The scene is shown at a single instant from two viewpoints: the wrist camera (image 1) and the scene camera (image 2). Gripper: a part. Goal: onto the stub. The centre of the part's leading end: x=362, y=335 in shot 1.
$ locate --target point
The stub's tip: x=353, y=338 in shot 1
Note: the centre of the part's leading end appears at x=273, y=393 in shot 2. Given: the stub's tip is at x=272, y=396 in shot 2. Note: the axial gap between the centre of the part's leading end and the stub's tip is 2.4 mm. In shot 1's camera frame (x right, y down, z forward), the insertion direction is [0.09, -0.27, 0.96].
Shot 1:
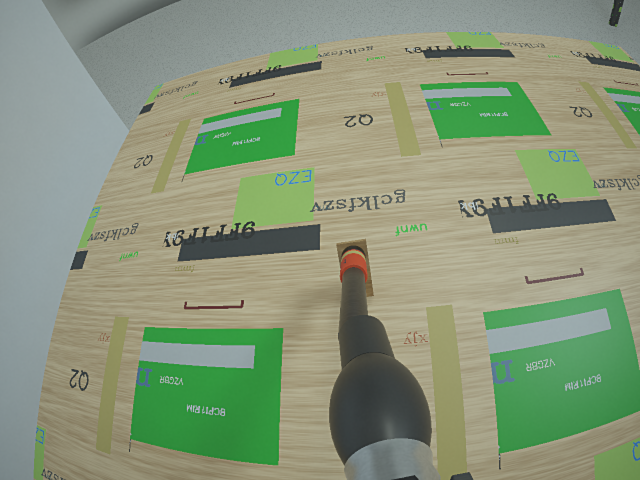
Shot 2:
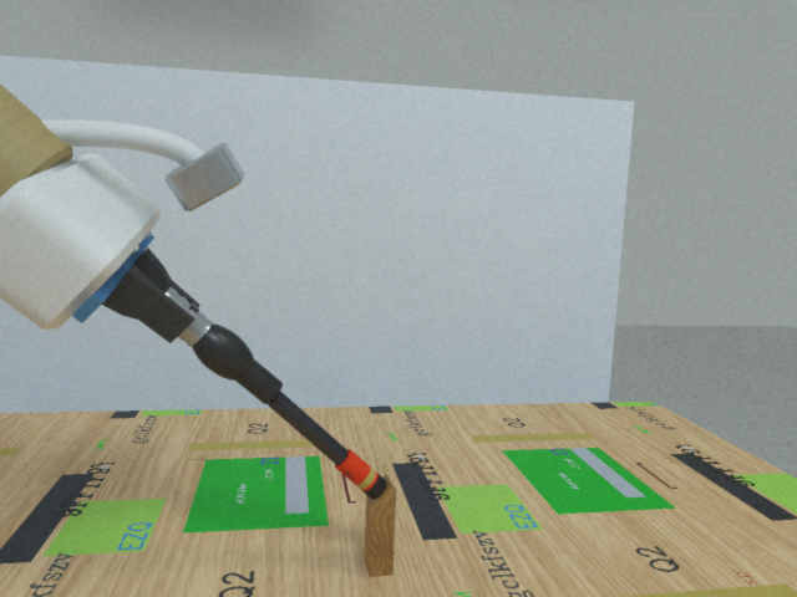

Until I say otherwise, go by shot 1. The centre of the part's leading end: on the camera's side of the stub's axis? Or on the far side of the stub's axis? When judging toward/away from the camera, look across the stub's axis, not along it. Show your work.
Shot 1: leading end at x=362, y=335, stub at x=353, y=338
Shot 2: leading end at x=273, y=393, stub at x=272, y=396
Let g be the gap along the axis, d the offset away from shot 1's camera, and s the offset to the right in shot 1
s ≈ 3.1 mm
In shot 1 it looks -1.2 mm out along the axis: 0.53 g + 0.85 d - 0.02 s = -1.2
In shot 2 it looks 1.5 mm out along the axis: 0.97 g + 0.07 d - 0.22 s = 1.5
Solving: g = 2.5 mm, d = -2.9 mm
Final answer: camera's side

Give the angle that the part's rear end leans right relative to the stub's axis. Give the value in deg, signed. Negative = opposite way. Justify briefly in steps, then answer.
Leading end at x=362, y=335
50 mm back along its center line: x=383, y=436
If it were straight, that would be at x=365, y=436
The difference has a component of 18.1 px right
At about 4.01 px/mm, that's 18.1 / 4.01 = 4.5 mm
Its rear end leans asin(4.5 / 50) = 5° that way, so its leading end points left
Final answer: 5

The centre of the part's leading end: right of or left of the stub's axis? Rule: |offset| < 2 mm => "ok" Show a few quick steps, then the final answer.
Leading end at x=362, y=335, stub at x=353, y=338
Gap along the axis ≈ 2.4 mm
Pushed straight on, it lands at x=362, y=331
Its miss has a component of 8.3 px right
Scale that way ≈ 2.62 px/mm
Offset = 8.3 / 2.62 = 3.2 mm
Final answer: right

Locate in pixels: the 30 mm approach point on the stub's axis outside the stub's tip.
x=353, y=389

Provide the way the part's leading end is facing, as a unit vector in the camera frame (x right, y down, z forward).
[0.00, -0.27, 0.96]

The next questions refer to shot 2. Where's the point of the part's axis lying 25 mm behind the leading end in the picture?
x=243, y=369

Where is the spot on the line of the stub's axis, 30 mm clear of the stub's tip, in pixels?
x=238, y=366

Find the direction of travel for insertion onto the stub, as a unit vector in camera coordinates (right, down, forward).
[0.68, 0.68, 0.27]

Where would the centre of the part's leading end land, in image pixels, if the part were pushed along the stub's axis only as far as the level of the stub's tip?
x=276, y=395
